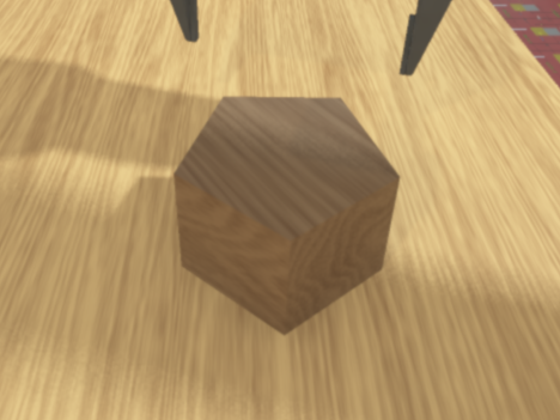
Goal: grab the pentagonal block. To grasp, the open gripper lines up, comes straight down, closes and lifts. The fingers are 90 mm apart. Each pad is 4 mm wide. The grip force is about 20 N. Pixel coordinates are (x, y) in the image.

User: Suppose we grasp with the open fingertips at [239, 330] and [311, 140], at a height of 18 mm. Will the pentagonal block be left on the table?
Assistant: No
